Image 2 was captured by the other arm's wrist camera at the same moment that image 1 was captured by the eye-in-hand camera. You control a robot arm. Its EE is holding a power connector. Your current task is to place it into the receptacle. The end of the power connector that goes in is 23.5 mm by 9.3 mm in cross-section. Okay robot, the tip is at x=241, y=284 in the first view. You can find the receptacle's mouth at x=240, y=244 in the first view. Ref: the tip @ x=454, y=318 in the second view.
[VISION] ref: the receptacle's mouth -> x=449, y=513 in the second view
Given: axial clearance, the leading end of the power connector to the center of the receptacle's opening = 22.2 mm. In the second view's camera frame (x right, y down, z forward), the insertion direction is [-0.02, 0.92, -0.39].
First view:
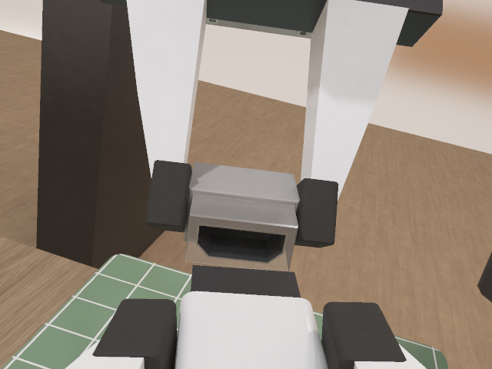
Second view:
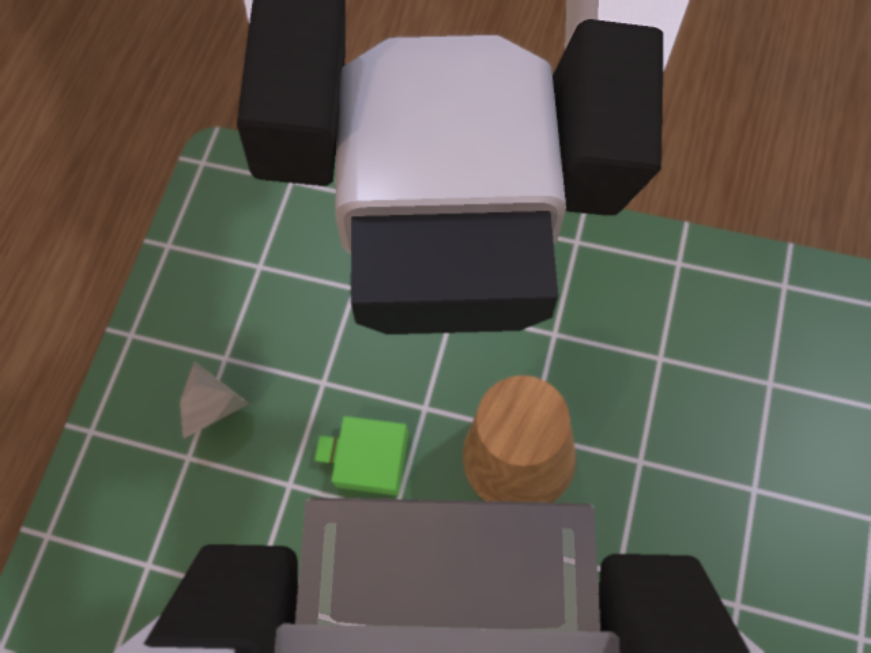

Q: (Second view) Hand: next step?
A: Tilt the power connector's rear end 3° right, pivoting on its tip. Move the power connector 3.5 mm to the far side. Then push it straight in.
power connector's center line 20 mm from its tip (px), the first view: x=247, y=347
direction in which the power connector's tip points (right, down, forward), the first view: [-0.06, -0.44, 0.89]
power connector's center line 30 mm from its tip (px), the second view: x=445, y=109
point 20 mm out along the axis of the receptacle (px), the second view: x=452, y=346
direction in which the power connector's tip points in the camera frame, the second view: [0.03, 0.92, -0.40]
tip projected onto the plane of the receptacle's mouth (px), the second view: x=450, y=507
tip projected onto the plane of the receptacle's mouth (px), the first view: x=241, y=234
